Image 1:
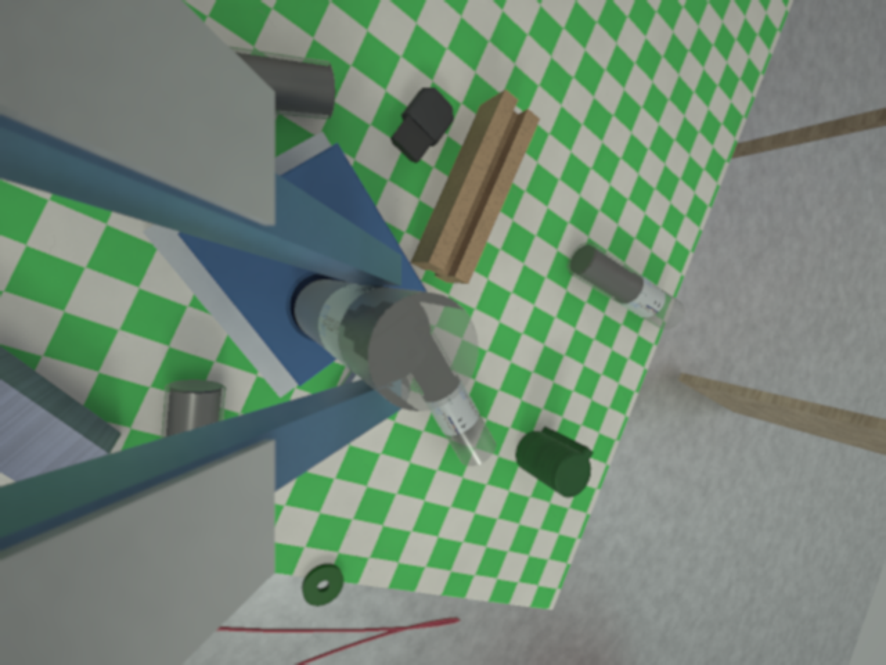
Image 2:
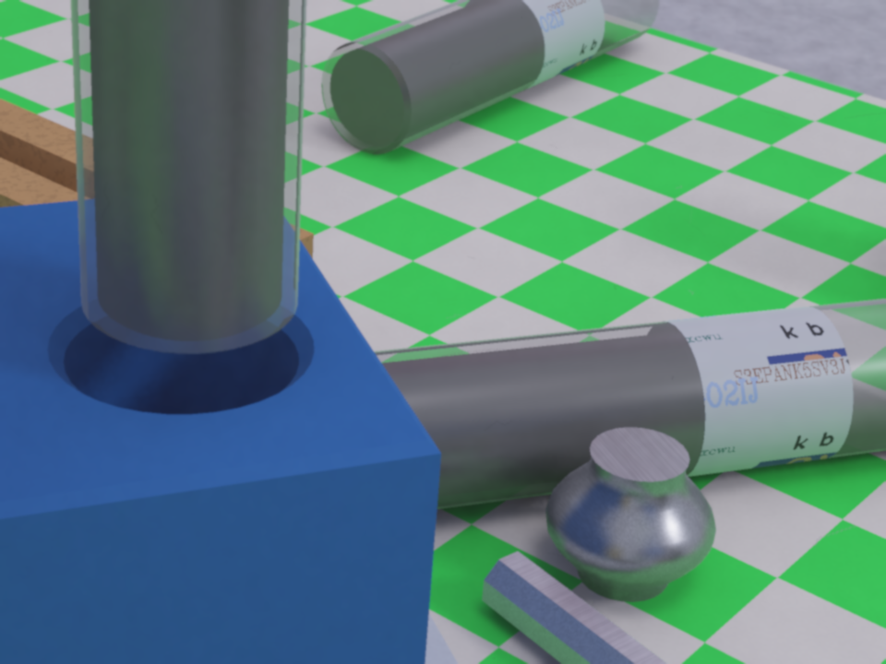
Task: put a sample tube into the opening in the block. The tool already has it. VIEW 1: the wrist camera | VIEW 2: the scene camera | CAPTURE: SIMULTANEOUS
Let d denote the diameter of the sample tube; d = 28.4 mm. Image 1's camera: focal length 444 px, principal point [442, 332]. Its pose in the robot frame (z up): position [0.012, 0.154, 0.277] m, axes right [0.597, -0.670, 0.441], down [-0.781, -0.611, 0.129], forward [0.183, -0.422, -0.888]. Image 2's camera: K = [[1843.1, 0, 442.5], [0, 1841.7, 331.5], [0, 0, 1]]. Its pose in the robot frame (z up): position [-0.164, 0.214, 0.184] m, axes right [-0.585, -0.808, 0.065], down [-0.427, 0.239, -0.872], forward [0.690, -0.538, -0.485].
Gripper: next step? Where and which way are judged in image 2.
It's lined up and straight, so slide it straight in.
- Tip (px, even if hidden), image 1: [326, 310]
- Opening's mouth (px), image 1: [324, 306]
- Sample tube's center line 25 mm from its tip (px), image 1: [338, 315]
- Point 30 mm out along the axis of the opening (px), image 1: [339, 311]
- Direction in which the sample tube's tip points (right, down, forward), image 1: [-0.44, -0.13, 0.89]
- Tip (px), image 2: [190, 305]
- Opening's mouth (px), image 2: [182, 345]
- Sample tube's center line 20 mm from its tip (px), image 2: [190, 168]
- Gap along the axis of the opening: 6.6 mm
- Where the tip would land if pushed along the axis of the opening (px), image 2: [190, 348]
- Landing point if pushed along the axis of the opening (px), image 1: [323, 309]
